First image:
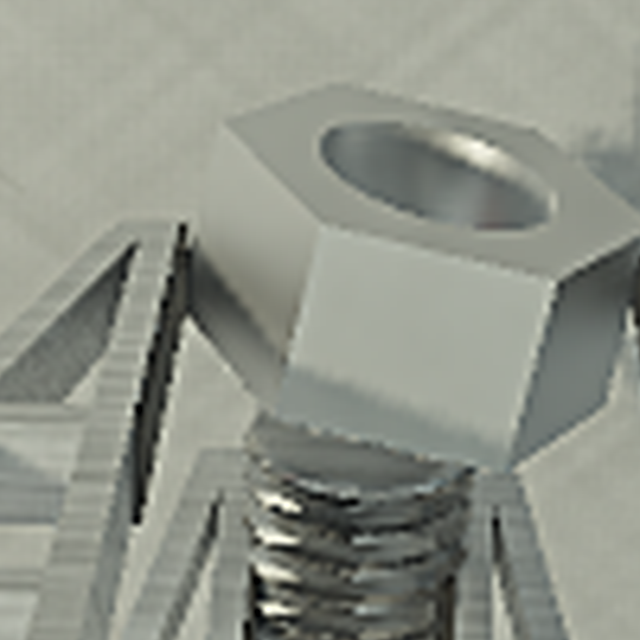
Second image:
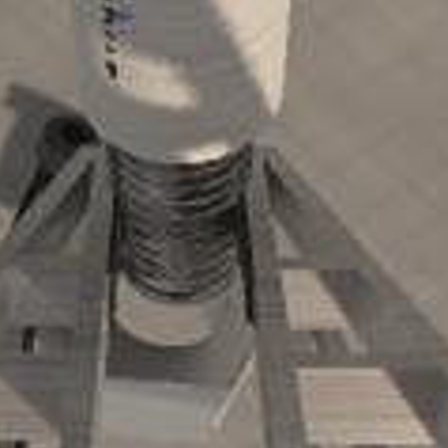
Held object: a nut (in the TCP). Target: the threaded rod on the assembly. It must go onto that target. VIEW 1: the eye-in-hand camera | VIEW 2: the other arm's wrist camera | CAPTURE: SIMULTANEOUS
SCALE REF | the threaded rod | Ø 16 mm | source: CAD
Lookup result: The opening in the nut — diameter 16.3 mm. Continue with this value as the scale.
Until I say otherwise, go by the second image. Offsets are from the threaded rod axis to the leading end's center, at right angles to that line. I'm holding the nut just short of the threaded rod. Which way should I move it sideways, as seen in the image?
Right.

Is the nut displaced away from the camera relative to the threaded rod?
No

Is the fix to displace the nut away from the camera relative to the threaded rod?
Yes

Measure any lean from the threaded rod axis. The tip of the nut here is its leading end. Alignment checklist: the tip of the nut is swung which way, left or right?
right

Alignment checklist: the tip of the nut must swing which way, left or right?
left
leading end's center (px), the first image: (389, 359)
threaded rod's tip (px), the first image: (362, 428)
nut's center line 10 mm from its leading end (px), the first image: (425, 223)
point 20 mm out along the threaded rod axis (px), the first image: (379, 151)
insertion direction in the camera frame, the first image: [-0.05, 0.98, 0.20]
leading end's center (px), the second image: (165, 281)
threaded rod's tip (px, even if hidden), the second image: (178, 247)
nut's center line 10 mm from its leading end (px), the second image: (151, 323)
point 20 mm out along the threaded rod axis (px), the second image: (178, 334)
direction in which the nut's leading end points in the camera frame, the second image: [0.15, -0.70, -0.70]
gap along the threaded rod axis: 0.0057 m
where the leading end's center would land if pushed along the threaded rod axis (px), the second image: (165, 255)
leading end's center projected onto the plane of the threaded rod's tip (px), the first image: (384, 437)

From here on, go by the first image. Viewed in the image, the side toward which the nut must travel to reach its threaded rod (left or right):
Left
